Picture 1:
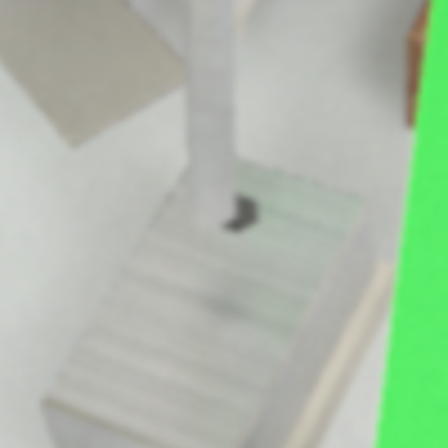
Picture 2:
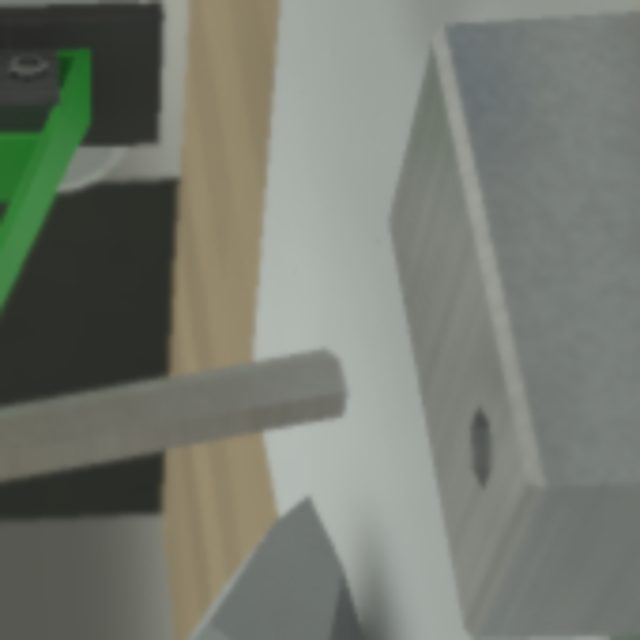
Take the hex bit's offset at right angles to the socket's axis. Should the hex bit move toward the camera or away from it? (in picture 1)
away

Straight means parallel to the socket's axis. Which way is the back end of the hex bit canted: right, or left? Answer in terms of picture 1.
It's canted right.

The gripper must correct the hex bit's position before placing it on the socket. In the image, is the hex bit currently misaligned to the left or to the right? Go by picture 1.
To the left

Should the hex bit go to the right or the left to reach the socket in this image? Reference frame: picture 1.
The right

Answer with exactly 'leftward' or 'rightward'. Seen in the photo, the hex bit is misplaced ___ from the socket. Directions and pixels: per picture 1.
leftward

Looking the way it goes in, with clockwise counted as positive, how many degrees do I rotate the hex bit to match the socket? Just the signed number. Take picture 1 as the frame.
+13

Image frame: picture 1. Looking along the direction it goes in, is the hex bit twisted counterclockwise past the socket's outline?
Yes.

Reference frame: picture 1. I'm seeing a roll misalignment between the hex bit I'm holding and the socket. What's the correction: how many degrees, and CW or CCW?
13° CW

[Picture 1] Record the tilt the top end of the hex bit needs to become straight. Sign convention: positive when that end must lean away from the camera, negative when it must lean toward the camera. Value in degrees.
-8°

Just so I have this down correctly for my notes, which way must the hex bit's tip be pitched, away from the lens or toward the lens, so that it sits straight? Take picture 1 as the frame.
Away
